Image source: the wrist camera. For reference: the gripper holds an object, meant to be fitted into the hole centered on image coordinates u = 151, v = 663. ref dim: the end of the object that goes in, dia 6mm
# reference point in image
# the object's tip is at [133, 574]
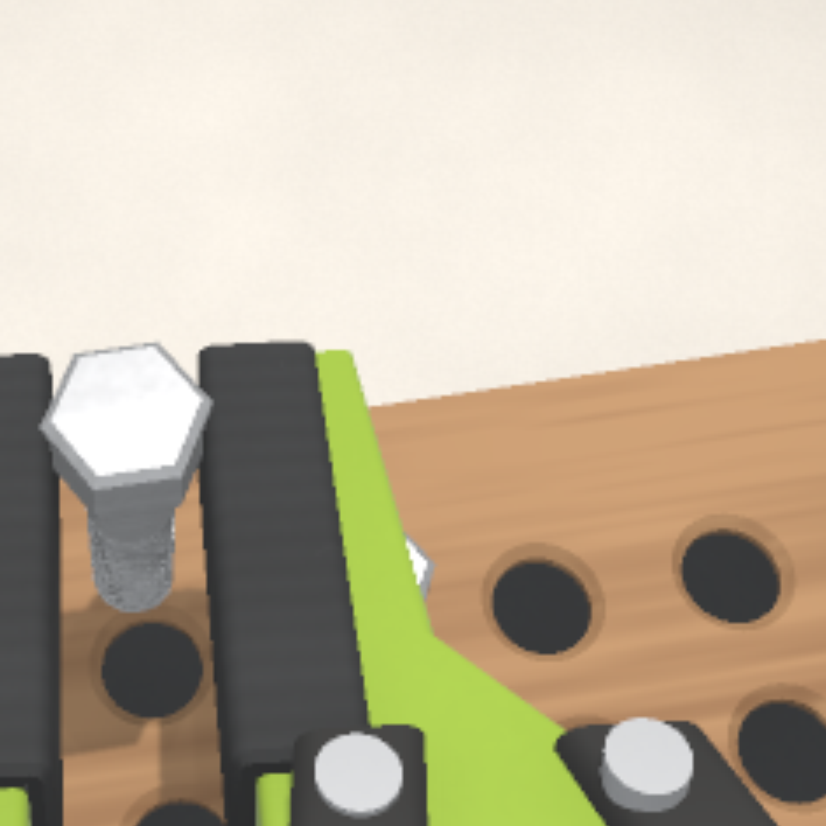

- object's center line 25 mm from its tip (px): [126, 418]
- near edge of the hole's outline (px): [154, 714]
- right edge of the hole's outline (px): [202, 661]
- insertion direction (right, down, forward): [0.00, 0.60, 0.80]
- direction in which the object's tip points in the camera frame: [0.00, 0.60, 0.80]
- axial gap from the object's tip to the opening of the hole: 5.7 mm
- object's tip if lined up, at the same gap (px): [150, 635]
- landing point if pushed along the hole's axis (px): [134, 604]
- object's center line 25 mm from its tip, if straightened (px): [125, 418]

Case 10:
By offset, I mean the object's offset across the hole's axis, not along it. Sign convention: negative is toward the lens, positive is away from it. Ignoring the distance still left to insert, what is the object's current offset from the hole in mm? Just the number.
4.5
